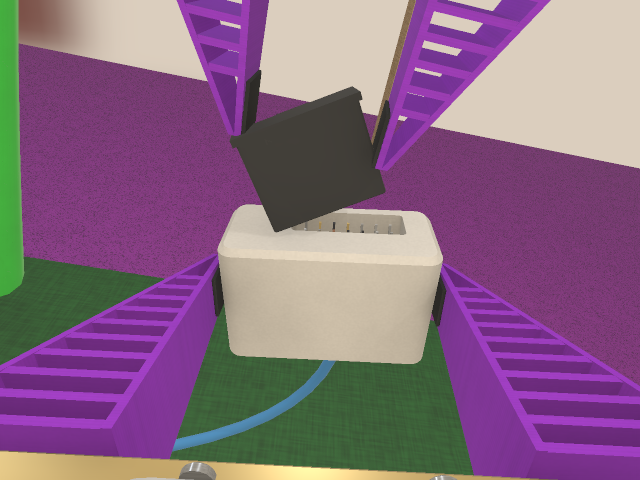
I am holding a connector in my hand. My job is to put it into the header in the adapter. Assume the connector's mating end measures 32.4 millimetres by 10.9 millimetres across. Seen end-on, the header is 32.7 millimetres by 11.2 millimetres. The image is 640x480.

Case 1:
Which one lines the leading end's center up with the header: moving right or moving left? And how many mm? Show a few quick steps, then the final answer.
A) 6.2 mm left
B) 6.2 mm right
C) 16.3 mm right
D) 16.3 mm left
Leading end at (327, 206), header at (348, 222)
Gap along the axis ≈ 6.2 mm
Pushed straight in, it lands at (327, 225)
Its miss has a component of 21.1 px left
Scale that way ≈ 3.43 px/mm
Offset = 21.1 / 3.43 = 6.2 mm
Final answer: B
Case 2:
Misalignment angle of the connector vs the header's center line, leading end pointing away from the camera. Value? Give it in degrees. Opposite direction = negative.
-3
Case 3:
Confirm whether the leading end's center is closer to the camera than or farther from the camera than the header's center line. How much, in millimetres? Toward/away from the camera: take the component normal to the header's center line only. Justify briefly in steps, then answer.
Leading end at (327, 206), header at (348, 222)
Gap along the axis ≈ 6.2 mm
Pushed straight in, it lands at (327, 225)
Its miss has a component of 3.5 px closer to the camera
Scale that way ≈ 1.74 px/mm
Offset = 3.5 / 1.74 = 2.0 mm
Final answer: Closer, 2.0 mm
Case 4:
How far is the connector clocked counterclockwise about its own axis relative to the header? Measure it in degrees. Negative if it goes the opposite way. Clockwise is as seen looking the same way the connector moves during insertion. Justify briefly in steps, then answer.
Across its leading end, its midline runs from (274, 225) to (382, 186)
Matched to the header, that would run from (275, 221) to (383, 189)
So it's rolled about 10° counterclockwise
Final answer: 10
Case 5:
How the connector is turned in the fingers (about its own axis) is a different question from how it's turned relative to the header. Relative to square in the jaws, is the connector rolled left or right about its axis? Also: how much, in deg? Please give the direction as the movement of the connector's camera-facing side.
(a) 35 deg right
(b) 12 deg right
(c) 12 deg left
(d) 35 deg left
b
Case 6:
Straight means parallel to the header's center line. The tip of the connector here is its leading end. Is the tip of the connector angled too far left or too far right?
Too far right
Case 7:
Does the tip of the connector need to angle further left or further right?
Further left
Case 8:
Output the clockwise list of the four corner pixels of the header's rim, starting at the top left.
(294, 211), (402, 215), (406, 235), (291, 230)
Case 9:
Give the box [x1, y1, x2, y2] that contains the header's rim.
[291, 211, 406, 235]
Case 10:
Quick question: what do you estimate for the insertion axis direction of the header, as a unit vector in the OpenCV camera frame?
[-0.03, 0.85, 0.53]
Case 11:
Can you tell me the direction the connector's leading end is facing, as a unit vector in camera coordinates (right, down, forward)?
[0.33, 0.84, 0.43]
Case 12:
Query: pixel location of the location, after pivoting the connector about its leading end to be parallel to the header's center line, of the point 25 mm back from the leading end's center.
(331, 118)
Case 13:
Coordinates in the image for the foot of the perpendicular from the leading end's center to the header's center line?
(349, 203)
